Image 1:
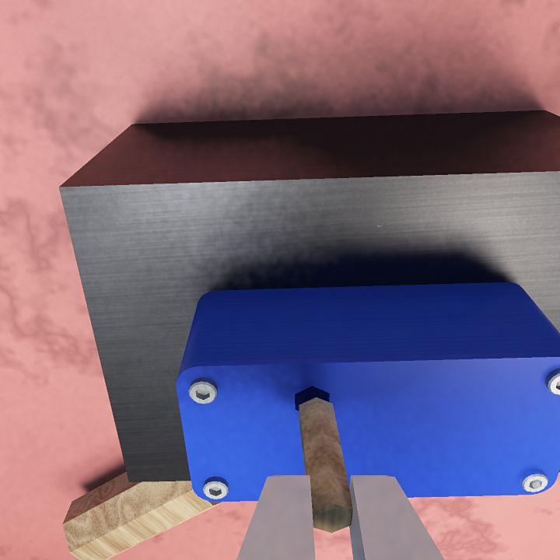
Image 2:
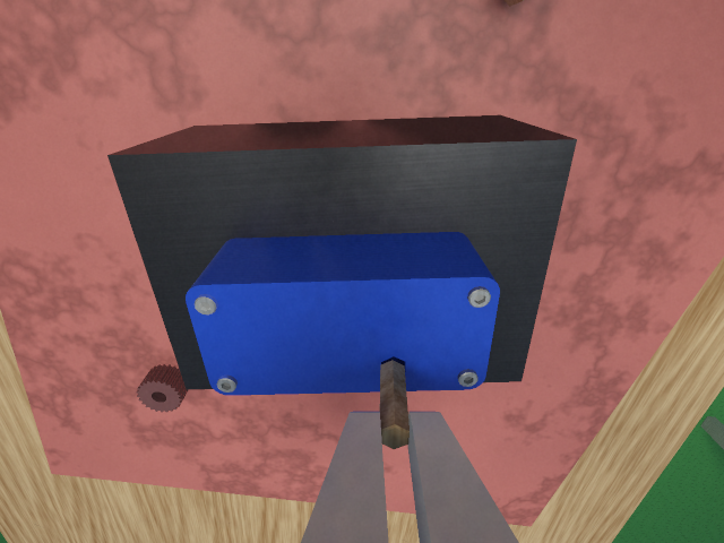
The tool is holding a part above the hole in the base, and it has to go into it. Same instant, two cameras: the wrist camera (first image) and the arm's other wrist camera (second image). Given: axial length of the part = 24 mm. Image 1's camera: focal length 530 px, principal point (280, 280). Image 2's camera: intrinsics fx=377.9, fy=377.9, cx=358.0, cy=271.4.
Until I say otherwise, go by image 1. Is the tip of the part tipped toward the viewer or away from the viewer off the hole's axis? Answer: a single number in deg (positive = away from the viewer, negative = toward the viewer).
-5

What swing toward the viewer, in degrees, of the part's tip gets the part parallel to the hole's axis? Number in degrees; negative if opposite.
-5

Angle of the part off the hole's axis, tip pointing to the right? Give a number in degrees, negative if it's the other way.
-3

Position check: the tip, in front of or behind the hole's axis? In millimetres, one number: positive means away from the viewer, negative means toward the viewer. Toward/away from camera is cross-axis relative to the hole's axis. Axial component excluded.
1

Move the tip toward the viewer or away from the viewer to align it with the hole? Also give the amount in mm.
Toward, 1 mm
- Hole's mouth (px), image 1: (312, 401)
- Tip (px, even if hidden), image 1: (315, 409)
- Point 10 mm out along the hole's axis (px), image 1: (315, 437)
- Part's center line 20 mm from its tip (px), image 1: (329, 497)
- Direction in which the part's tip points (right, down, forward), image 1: [-0.06, -0.54, 0.84]
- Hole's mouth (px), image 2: (393, 367)
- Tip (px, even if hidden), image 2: (392, 370)
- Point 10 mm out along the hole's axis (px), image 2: (396, 393)
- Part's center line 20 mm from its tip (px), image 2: (393, 424)
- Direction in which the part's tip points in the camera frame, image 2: [0.06, -0.40, 0.91]
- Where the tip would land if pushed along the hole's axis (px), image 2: (391, 365)
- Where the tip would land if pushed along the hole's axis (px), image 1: (314, 403)

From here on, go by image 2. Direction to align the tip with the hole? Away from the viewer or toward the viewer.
Away

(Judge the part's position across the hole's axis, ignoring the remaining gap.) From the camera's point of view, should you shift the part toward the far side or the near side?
The far side
